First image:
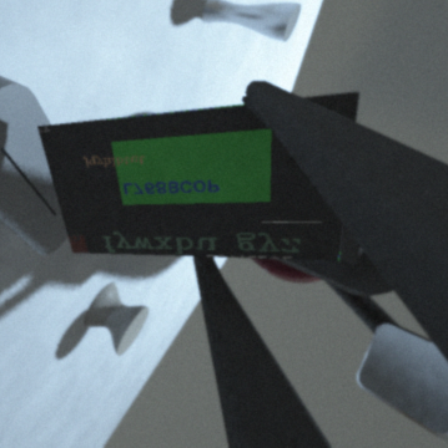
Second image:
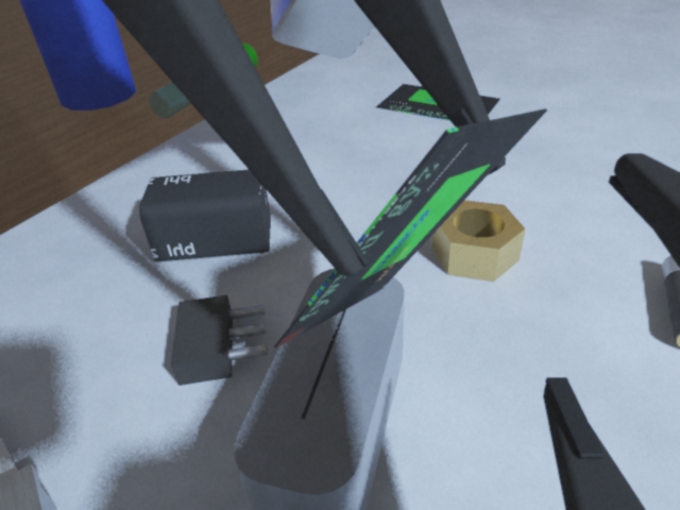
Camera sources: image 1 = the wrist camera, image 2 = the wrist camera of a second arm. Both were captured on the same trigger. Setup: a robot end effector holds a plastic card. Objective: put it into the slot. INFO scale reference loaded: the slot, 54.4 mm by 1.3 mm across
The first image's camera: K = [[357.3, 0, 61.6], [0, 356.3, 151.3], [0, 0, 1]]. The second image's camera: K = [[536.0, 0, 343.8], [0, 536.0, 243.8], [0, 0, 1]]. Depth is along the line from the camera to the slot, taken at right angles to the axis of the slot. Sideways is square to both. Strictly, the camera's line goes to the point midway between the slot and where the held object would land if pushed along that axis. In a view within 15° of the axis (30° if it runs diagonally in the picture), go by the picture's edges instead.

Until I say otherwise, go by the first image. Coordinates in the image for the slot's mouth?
[32, 186]

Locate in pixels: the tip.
[56, 194]

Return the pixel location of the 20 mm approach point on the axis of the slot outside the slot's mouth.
[70, 211]

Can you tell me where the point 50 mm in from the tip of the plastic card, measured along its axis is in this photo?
[206, 189]

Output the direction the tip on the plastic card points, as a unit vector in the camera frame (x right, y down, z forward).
[-0.93, 0.07, 0.35]

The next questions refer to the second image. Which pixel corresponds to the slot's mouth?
[328, 352]

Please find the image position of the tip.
[333, 315]

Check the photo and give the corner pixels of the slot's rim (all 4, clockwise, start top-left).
[346, 300], [349, 300], [305, 416], [301, 416]

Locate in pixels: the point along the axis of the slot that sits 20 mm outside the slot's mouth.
[324, 310]

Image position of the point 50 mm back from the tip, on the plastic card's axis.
[418, 218]

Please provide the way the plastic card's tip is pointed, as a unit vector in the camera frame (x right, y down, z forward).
[-0.48, 0.61, 0.63]

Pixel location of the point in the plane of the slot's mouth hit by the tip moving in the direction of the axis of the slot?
[335, 343]

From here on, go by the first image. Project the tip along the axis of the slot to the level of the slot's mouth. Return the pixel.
[30, 178]

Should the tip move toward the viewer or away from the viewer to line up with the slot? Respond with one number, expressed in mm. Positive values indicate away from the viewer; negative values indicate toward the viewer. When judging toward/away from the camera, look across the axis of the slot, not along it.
4.0

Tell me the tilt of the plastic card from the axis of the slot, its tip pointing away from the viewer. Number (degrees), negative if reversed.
-6

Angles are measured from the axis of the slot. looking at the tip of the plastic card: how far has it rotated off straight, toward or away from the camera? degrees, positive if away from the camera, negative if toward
-6°

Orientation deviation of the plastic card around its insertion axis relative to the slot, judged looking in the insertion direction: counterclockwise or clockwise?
clockwise

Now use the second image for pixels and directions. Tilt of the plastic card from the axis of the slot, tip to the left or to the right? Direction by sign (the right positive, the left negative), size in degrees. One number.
-30

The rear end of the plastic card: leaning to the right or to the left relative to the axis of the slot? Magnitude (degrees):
right, 30°

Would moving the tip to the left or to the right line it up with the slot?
left

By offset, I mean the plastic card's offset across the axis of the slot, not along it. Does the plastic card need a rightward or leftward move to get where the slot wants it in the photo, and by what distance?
Leftward, 2.9 mm
